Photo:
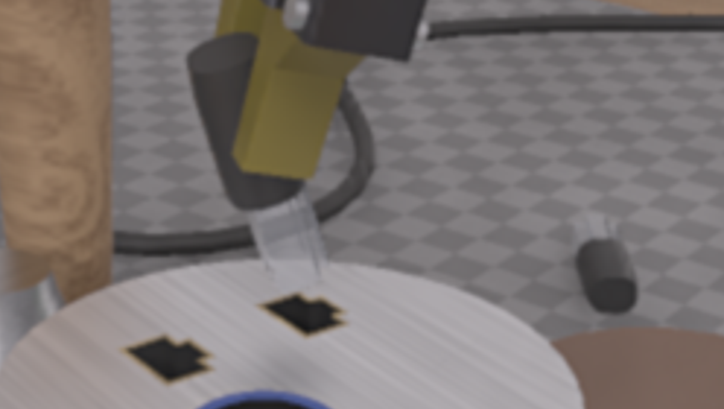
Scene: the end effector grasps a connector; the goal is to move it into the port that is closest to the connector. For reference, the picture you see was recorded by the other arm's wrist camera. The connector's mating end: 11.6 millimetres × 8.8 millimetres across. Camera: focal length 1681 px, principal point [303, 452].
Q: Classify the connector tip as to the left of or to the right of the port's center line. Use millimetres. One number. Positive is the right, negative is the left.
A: -1.6
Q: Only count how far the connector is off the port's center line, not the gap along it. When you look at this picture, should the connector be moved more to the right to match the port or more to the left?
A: right
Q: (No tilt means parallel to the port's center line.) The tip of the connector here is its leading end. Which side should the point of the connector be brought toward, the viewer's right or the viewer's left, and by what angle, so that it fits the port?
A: The viewer's left, 16°
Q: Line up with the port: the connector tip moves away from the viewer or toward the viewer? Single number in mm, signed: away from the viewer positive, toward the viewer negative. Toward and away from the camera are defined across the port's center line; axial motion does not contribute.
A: 3.4
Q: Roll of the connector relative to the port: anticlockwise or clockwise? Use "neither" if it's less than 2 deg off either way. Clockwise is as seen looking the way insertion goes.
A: clockwise
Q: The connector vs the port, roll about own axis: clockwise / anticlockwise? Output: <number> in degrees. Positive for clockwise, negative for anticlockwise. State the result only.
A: 21
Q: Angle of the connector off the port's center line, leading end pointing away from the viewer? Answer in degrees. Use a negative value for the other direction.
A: 5
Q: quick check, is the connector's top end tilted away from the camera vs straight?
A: no
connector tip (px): [292, 273]
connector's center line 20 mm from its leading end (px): [256, 159]
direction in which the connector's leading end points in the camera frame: [0.26, 0.77, 0.58]
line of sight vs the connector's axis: 60 deg
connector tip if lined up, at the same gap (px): [303, 263]
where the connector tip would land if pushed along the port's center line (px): [291, 324]
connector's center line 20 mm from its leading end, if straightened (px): [295, 150]
